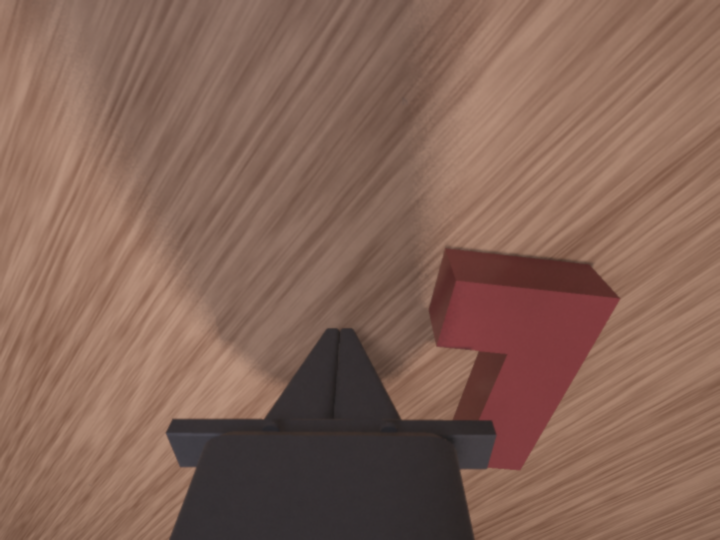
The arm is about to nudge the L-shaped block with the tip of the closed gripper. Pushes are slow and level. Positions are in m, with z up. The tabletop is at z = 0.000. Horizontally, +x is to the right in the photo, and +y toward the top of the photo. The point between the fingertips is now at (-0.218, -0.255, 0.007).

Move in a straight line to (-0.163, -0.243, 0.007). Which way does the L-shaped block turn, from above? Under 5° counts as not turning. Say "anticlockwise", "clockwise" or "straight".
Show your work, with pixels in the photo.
The push goes from (340, 337) to (479, 316).
In the photo, it goes mostly right.
The center of mass is at (509, 360). Projected to the push's height, it's at (507, 354).
The push's line passes above the center of mass.
Pushing right, above the center of mass, turns it clockwise.
Answer: clockwise

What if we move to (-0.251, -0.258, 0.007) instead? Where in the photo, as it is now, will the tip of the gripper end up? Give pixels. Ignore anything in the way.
(261, 343)

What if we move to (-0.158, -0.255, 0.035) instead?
(508, 392)

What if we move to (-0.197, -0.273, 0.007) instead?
(390, 370)

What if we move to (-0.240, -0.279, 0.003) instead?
(293, 371)
